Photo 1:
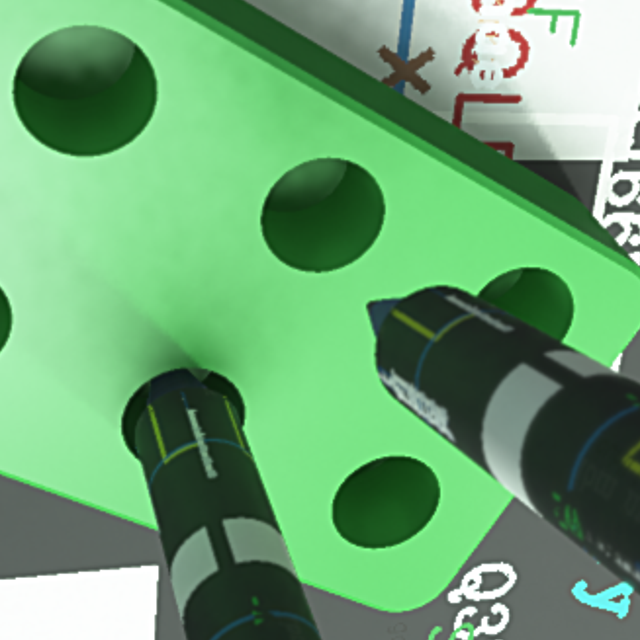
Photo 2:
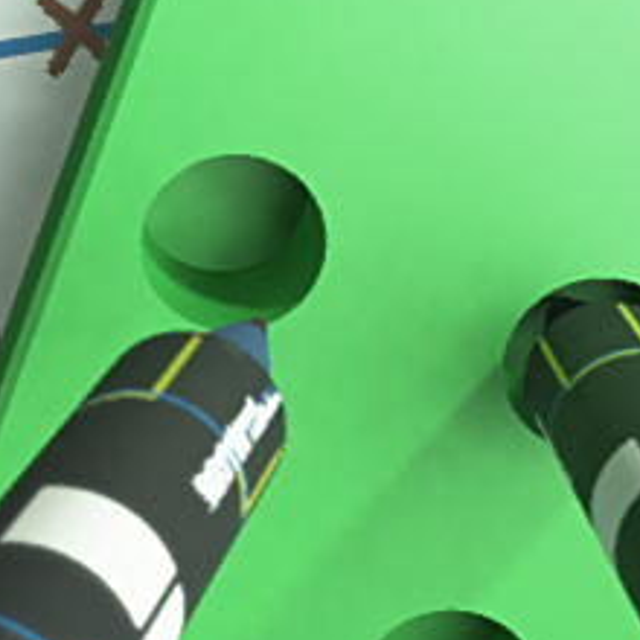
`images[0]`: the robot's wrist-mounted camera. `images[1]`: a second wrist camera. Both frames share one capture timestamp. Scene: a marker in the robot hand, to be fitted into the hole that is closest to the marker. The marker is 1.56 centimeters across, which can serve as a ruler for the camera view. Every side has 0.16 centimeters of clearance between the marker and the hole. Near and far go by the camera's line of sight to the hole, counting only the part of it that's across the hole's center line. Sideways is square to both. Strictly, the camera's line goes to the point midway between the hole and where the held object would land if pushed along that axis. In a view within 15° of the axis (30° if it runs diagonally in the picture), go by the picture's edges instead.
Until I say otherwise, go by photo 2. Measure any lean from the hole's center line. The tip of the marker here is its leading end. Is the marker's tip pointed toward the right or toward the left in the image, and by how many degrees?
Toward the right, 16°
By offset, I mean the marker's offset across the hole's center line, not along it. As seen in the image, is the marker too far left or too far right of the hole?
Too far right
